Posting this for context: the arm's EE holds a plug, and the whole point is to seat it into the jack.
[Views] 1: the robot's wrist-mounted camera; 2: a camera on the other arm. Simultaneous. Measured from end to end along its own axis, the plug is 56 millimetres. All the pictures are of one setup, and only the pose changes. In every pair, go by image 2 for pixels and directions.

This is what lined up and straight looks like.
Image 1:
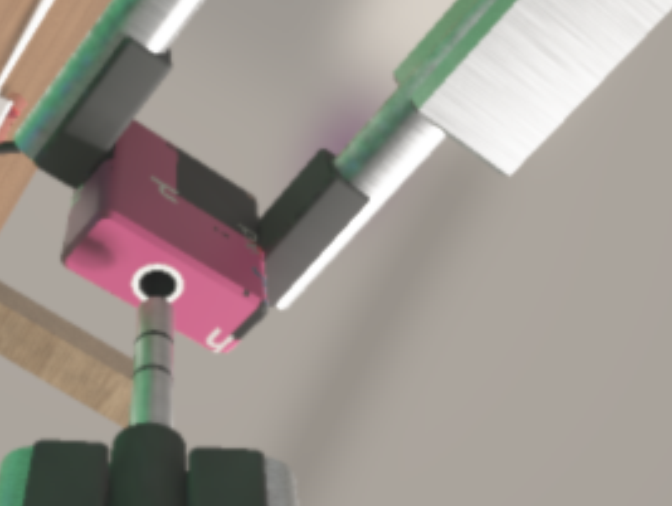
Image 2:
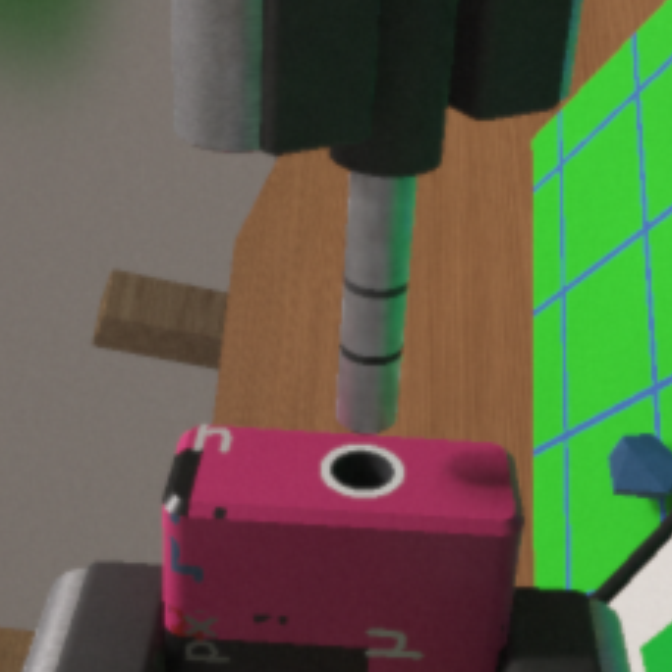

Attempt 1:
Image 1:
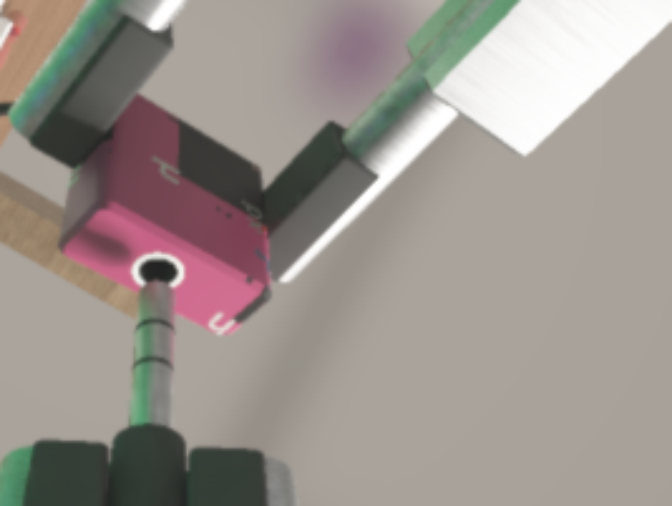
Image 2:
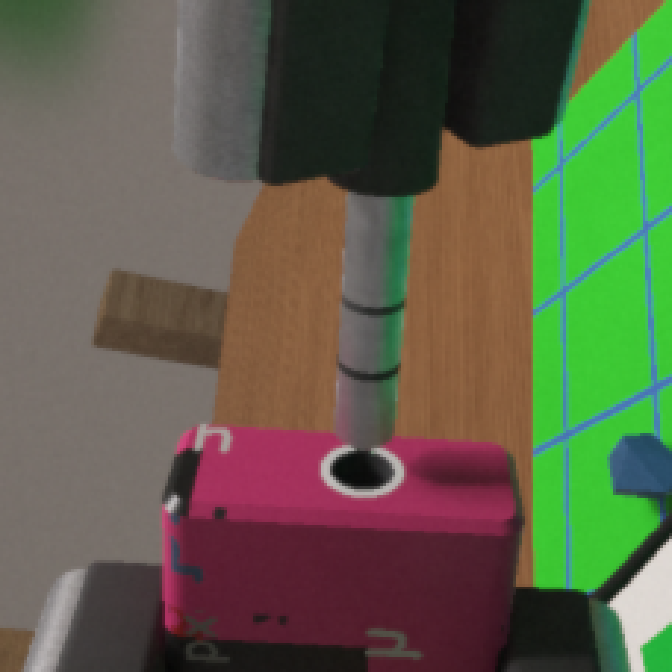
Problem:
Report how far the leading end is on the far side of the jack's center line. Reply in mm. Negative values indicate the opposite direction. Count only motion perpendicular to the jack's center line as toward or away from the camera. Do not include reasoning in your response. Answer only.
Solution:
+0.2
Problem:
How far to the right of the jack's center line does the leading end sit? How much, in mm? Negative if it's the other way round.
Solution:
-0.1
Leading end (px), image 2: x=363, y=437
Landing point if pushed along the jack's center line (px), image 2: x=361, y=469

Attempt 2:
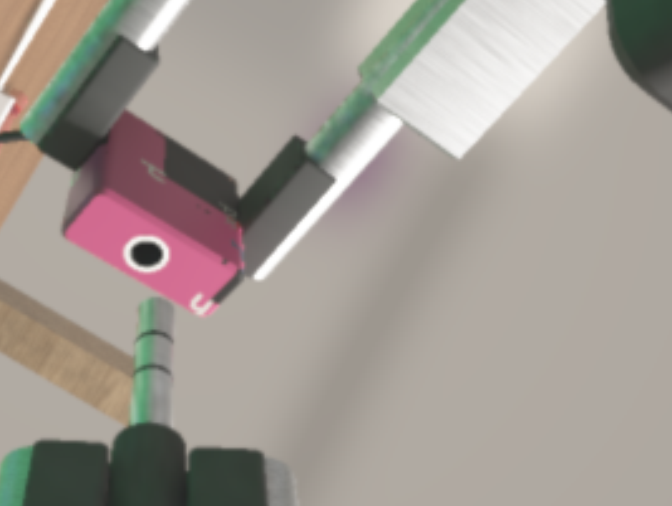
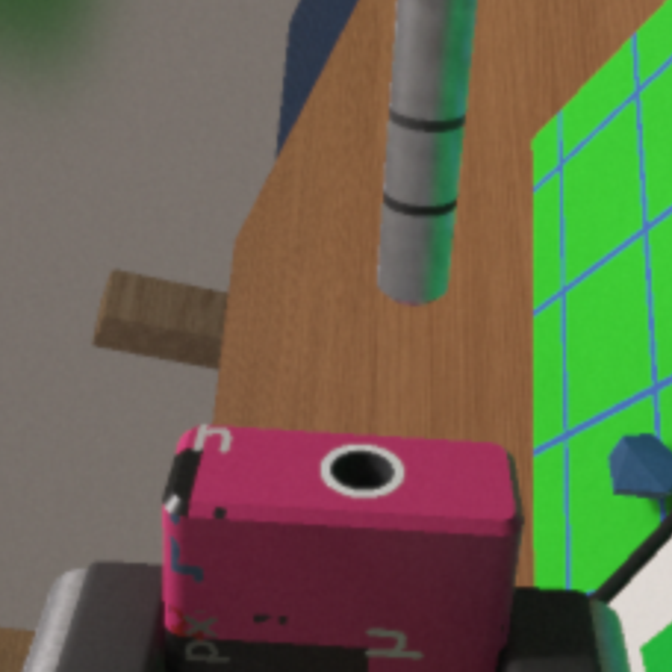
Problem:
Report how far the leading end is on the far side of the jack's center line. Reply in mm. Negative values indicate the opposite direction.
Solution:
-9.1
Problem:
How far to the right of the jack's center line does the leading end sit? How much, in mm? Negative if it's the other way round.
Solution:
+3.4
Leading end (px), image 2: x=411, y=293
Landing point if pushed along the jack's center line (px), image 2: x=390, y=530

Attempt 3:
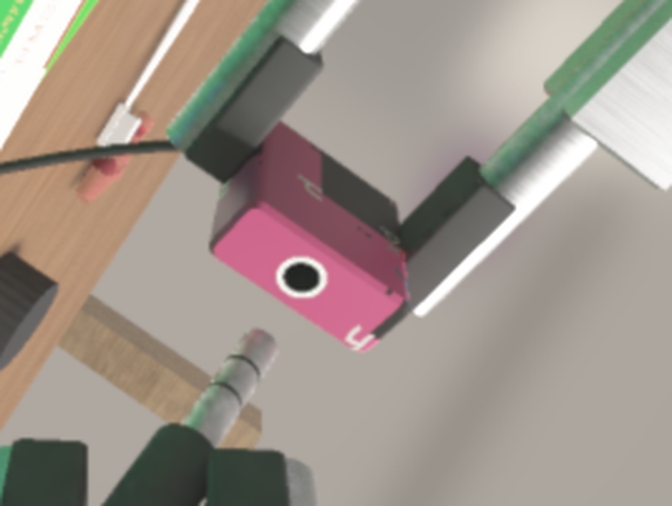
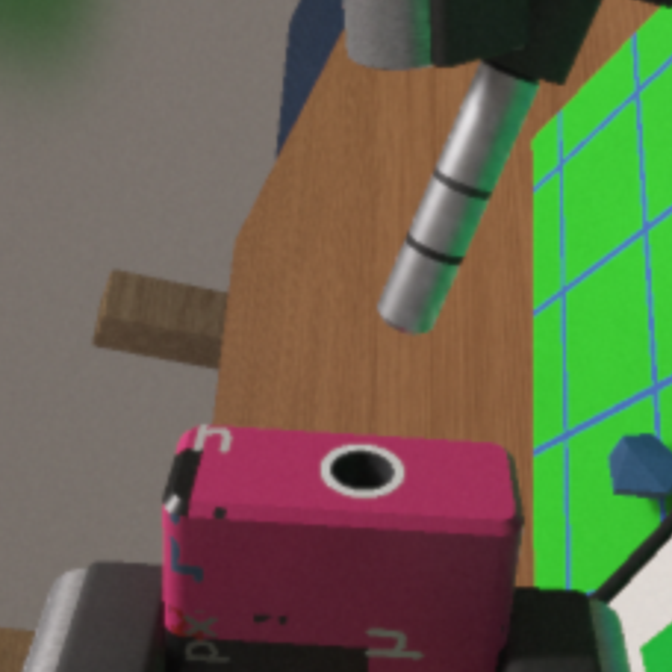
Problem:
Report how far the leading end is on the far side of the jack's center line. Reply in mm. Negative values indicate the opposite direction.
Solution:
+6.1
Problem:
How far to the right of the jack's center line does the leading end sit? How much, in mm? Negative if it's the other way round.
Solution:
+3.0
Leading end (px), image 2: x=401, y=324
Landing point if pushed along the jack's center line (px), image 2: x=392, y=438

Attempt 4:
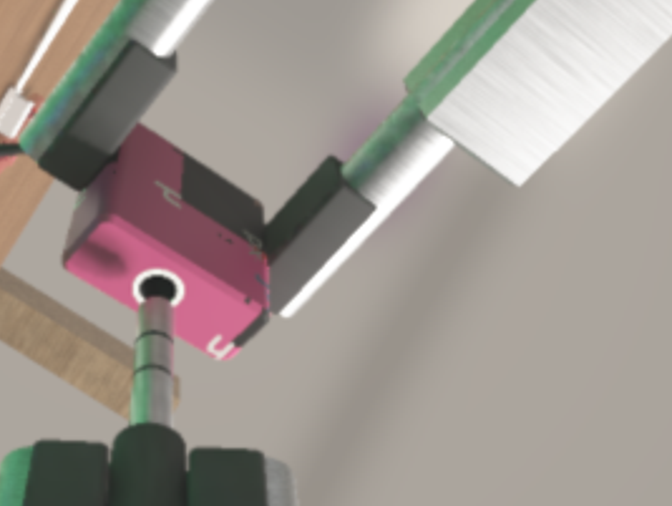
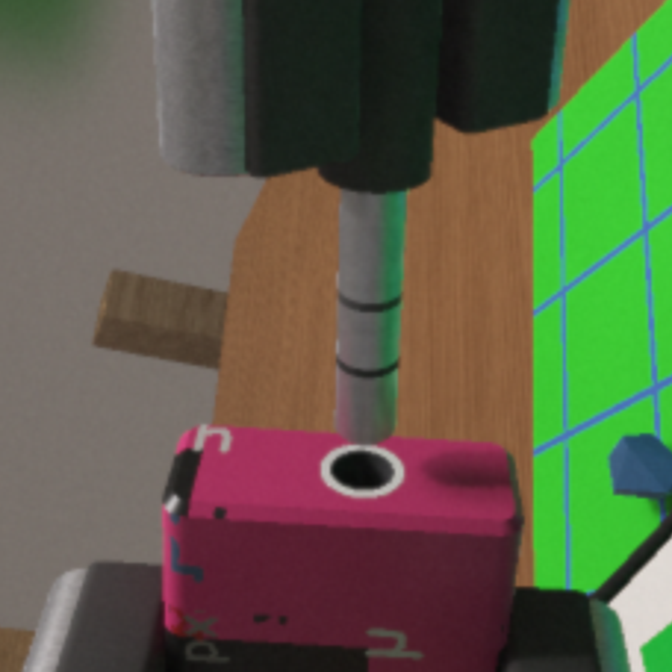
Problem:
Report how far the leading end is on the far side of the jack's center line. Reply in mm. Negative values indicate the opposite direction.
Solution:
0.0
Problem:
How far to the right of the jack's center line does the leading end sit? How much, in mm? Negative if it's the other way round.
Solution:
0.0
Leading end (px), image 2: x=365, y=433
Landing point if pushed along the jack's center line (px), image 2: x=362, y=470

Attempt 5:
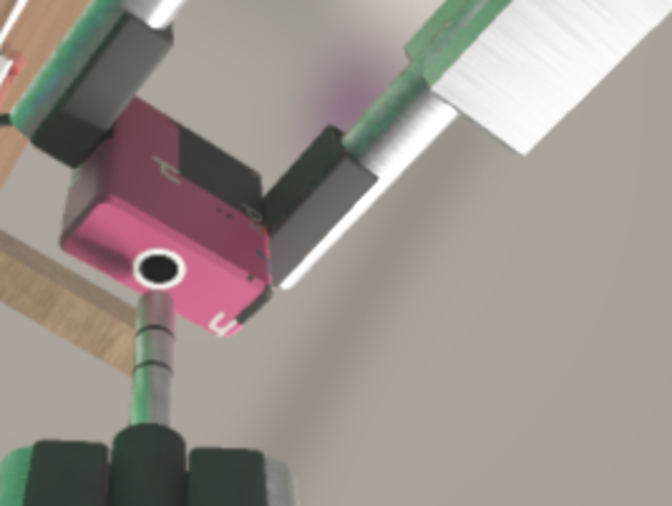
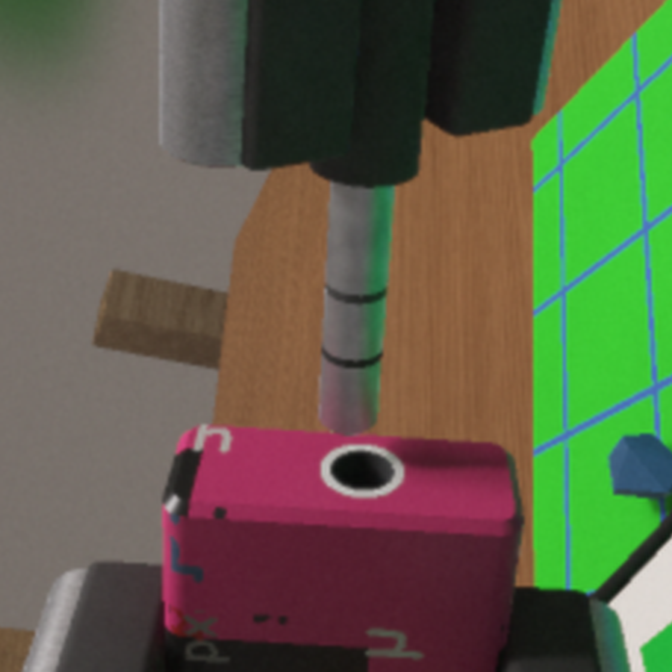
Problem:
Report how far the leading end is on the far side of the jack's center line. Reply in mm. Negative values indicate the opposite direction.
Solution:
+3.0
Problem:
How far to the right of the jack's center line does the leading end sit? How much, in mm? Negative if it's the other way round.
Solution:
-1.9
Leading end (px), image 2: x=347, y=423
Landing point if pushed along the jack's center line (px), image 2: x=345, y=452
